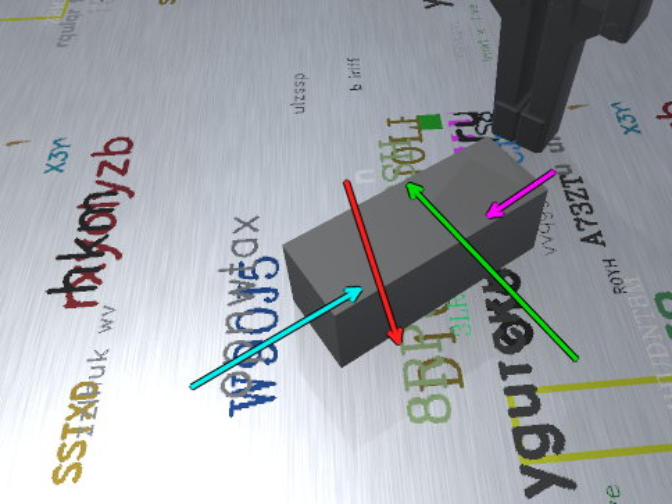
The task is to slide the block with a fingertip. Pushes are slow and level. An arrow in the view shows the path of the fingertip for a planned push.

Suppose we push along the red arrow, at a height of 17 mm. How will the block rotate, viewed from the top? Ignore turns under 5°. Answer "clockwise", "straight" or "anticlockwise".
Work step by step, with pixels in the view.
The push goes from [346, 182] to [398, 341].
In the view, it goes mostly down.
The center of mass is at [418, 246]. Projected to the push's height, it's at [418, 239].
The push's line passes left of the center of mass.
Pushing down, left of the center of mass, turns it counterclockwise.
Answer: anticlockwise
